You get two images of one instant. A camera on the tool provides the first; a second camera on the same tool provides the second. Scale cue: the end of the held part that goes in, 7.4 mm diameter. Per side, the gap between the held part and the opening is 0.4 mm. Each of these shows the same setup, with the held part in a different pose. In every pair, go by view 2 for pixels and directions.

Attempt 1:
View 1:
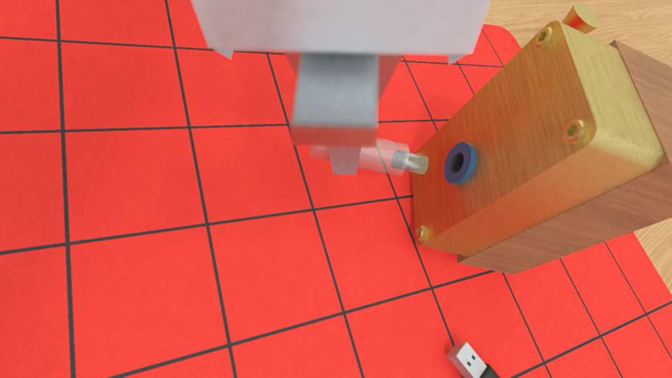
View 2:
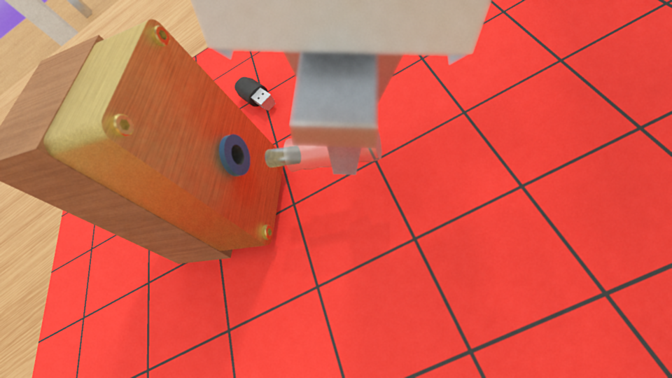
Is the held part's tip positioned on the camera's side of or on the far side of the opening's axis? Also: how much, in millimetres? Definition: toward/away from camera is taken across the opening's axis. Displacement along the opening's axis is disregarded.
Far side, 5.4 mm
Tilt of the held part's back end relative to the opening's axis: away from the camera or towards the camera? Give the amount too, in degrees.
Away, 4.1 degrees
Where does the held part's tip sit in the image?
[268, 158]
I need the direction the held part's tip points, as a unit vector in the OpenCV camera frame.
[-0.95, 0.10, 0.31]

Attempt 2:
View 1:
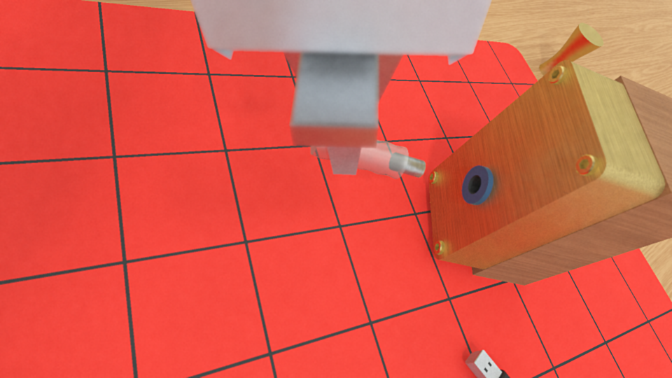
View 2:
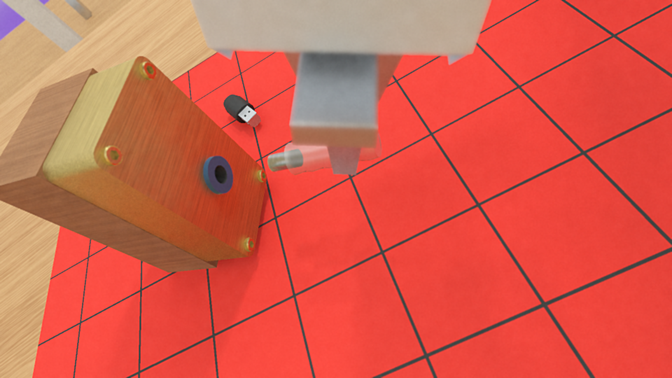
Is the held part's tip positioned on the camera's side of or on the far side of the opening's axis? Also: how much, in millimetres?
0.0 mm
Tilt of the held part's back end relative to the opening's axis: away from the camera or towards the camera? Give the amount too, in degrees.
0.0 degrees
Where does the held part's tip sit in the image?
[272, 163]
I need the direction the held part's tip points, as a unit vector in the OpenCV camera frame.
[-0.91, 0.16, 0.38]
